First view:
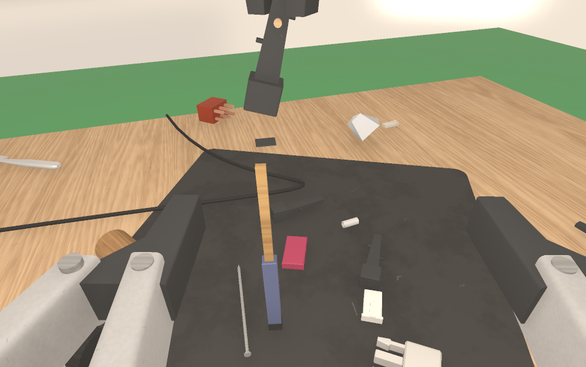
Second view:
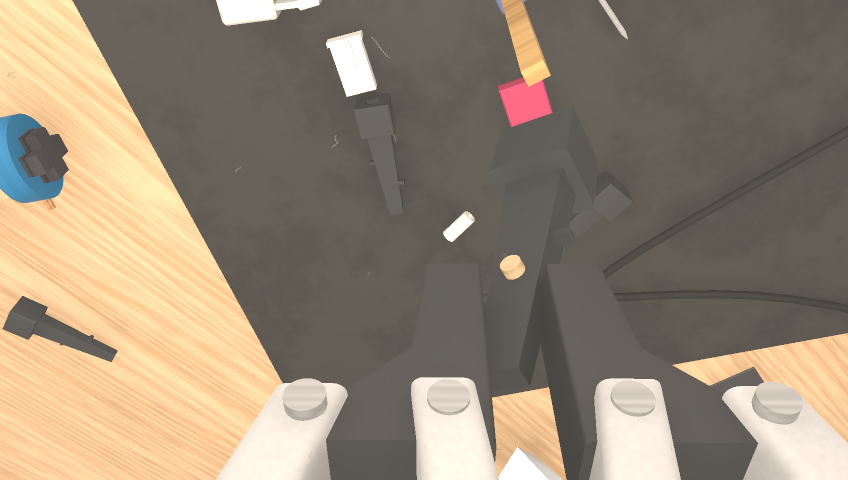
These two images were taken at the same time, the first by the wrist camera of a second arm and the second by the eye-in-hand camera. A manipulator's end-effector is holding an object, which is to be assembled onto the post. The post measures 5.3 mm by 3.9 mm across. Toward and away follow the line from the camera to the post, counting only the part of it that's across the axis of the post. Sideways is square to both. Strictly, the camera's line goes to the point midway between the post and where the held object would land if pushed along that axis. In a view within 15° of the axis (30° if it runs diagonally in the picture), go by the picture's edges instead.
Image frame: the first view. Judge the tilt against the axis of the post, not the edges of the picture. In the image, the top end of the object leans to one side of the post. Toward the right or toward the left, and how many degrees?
Toward the right, 15°
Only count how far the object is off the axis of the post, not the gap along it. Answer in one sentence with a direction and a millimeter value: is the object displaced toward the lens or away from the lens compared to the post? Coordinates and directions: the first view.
It is displaced 2.9 mm away from the lens.
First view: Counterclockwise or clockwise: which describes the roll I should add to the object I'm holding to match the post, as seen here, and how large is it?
Counterclockwise, 2°.
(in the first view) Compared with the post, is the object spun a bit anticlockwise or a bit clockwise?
clockwise
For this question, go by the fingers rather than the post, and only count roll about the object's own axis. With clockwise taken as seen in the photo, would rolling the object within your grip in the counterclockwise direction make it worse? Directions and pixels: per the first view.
Yes
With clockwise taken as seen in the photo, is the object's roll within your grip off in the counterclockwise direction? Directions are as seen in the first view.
Yes
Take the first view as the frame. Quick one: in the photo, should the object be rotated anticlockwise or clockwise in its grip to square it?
It should be rotated clockwise in its grip.
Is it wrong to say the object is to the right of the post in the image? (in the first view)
No
